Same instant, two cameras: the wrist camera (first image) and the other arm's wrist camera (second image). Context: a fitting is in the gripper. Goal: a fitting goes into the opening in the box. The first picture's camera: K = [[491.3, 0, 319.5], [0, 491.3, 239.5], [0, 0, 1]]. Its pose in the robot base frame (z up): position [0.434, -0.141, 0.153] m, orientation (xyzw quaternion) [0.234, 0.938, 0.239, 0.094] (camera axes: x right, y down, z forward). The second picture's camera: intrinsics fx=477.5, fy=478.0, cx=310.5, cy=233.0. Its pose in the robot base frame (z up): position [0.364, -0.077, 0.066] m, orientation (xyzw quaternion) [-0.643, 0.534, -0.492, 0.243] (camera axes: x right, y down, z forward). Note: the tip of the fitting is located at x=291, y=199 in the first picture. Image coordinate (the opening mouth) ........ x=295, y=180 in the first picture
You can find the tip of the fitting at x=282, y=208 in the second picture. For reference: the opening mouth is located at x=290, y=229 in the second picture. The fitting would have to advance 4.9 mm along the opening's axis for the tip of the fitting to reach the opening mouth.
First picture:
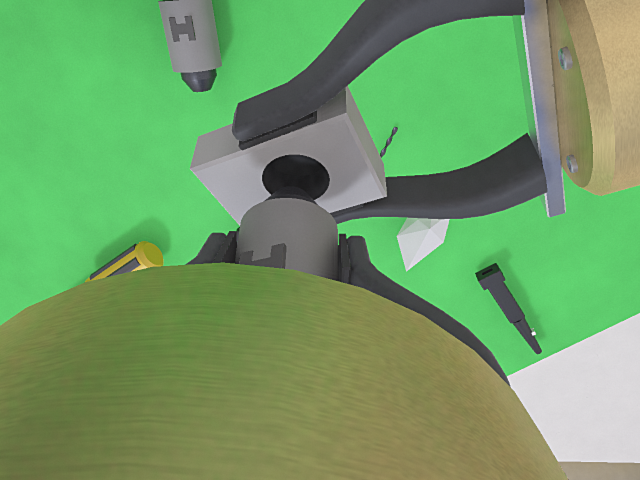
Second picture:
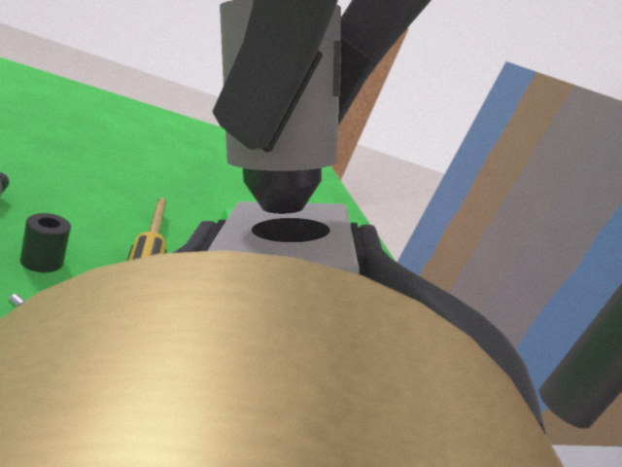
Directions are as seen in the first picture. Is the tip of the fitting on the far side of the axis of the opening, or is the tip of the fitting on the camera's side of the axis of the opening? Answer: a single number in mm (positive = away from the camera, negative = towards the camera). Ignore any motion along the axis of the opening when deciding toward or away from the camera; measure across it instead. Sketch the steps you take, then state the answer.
The first picture: leading end at x=291, y=199, opening at x=295, y=180
The second picture: leading end at x=282, y=208, opening at x=290, y=229
Let g be the gap along the axis, d the offset away from the first picture's camera, and s the offset to the right in the first picture
s ≈ -1.0 mm
In the first picture it looks 5.7 mm out along the axis: 0.7 g + 0.72 d = 5.7
In the second picture it looks -2.2 mm across the axis (right is positive): -0.85 d - 0.53 s = -2.2
Solving: g = 4.8 mm, d = 3.2 mm
Final answer: 3.2
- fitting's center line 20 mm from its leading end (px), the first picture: x=287, y=252
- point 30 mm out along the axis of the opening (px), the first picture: x=291, y=259
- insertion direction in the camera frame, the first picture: [0.01, -0.78, 0.63]
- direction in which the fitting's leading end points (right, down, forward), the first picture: [0.02, -0.79, 0.62]
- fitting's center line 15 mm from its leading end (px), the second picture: x=282, y=150
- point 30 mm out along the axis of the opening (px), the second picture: x=291, y=110
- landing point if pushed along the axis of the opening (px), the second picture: x=282, y=226
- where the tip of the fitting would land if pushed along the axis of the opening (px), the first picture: x=292, y=187
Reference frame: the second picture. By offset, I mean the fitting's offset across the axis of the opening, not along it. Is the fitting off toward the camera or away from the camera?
away from the camera
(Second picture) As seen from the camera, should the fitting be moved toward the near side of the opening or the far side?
near
